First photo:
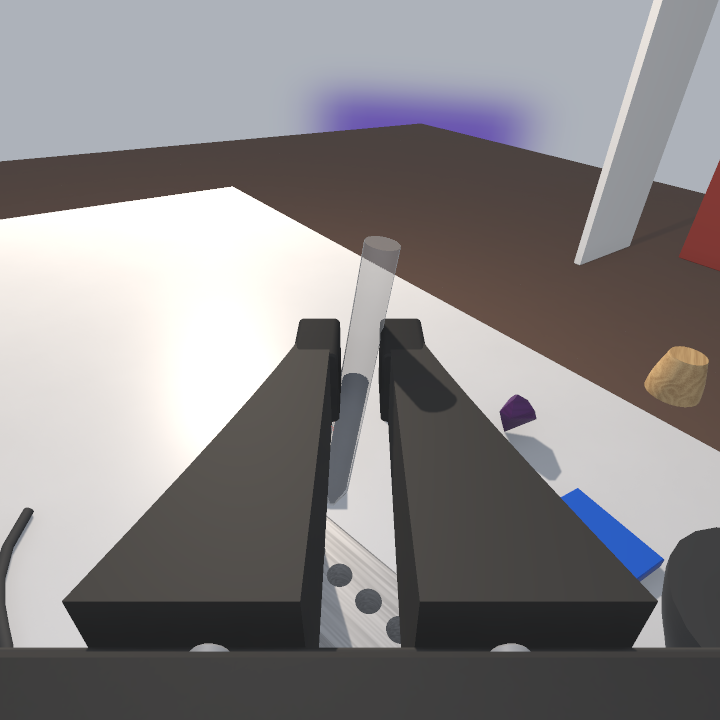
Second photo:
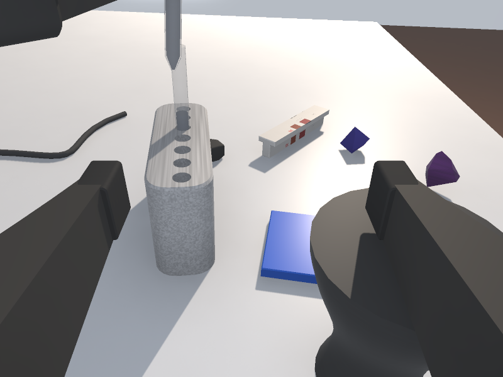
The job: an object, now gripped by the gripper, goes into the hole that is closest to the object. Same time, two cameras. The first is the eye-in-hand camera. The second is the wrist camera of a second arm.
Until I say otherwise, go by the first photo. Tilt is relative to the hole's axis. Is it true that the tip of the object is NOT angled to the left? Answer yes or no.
no

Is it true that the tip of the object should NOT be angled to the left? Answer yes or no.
yes

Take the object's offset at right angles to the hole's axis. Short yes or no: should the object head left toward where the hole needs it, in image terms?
No

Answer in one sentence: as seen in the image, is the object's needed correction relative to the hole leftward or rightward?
Its needed correction is rightward.
